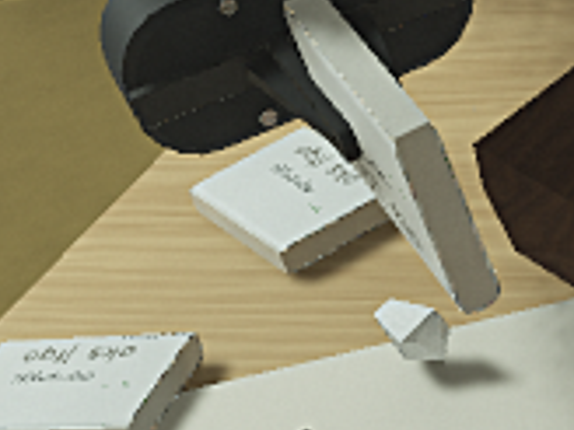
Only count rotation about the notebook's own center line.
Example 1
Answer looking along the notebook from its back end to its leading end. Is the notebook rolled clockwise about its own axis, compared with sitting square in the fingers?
yes

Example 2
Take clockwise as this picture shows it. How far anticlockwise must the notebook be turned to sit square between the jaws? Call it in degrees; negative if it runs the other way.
-4.1
